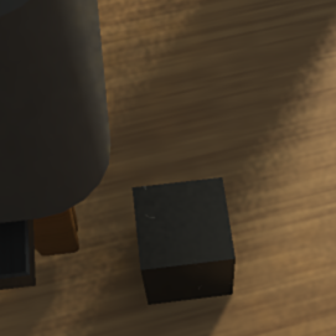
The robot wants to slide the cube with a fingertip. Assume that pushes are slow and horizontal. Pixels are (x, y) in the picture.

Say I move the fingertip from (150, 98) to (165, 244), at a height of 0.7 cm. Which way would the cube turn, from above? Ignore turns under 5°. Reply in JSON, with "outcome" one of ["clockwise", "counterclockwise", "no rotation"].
{"outcome": "counterclockwise"}
